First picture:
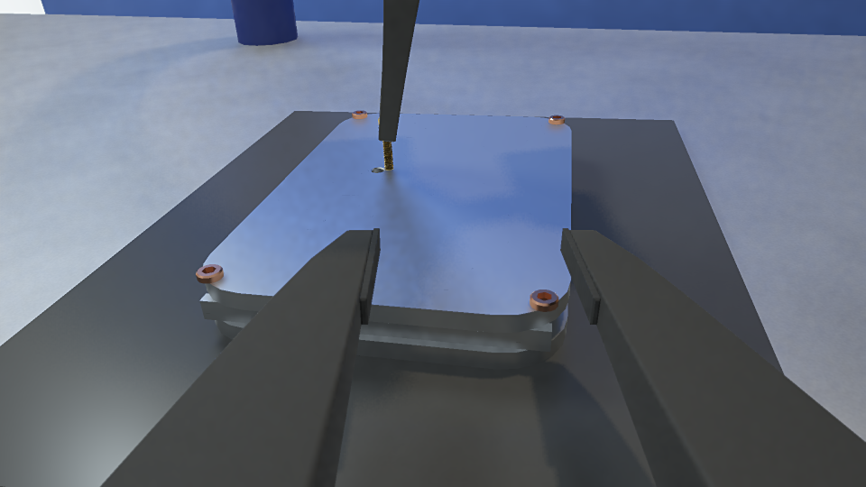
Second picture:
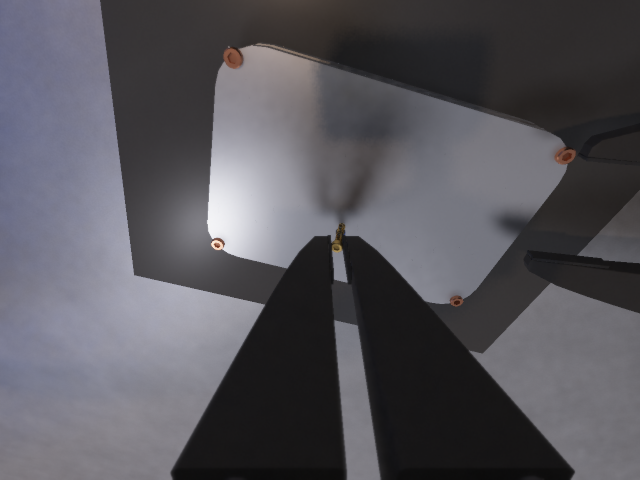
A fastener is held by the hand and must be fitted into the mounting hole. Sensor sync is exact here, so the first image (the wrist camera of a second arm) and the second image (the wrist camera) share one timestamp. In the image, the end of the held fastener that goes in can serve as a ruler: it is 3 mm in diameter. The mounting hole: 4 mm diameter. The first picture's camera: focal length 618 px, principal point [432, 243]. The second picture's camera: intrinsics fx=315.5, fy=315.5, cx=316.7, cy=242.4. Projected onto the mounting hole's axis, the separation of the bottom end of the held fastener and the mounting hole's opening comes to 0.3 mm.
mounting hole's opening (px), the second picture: [340, 232]
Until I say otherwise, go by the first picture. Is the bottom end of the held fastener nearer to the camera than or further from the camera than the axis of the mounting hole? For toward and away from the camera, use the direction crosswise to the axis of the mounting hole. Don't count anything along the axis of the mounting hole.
nearer
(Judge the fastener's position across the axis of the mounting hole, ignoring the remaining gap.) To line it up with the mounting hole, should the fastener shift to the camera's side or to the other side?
the other side
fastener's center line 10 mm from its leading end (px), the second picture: [338, 238]
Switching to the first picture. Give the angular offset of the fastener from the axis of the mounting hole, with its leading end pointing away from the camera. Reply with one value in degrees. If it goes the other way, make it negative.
-7.3
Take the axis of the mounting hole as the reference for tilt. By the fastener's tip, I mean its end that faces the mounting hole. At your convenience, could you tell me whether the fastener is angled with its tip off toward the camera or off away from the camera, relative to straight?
Toward
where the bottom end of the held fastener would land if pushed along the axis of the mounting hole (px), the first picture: [389, 170]
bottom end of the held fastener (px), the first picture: [389, 169]
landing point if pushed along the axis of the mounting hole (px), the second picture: [342, 225]
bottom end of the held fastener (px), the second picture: [342, 225]
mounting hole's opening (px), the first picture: [377, 170]
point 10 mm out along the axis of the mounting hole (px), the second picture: [340, 245]
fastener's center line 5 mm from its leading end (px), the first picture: [388, 153]
